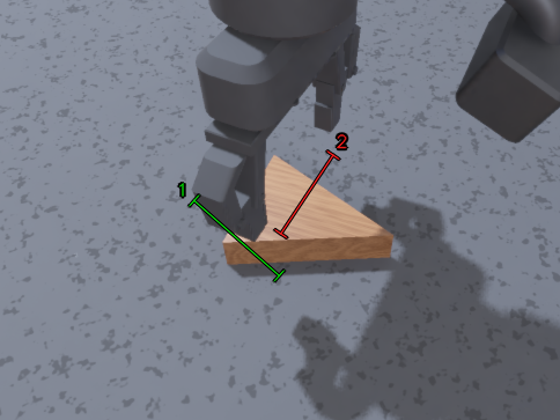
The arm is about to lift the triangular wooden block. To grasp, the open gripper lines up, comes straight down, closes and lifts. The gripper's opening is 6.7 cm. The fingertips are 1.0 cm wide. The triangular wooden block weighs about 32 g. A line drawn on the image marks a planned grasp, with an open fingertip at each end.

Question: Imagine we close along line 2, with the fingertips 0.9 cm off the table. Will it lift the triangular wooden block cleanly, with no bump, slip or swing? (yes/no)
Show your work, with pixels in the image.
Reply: Open fingertips: [280, 233] and [333, 155]
Way in: a finger hits the triangular wooden block at [271, 220].
Answer: no
